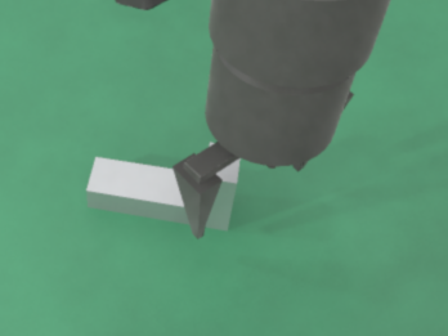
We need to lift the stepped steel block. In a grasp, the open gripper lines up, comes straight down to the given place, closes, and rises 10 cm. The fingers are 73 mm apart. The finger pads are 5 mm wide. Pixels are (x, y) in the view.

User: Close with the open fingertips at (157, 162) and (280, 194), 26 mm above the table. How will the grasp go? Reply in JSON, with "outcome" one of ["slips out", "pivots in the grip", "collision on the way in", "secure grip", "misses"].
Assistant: {"outcome": "secure grip"}
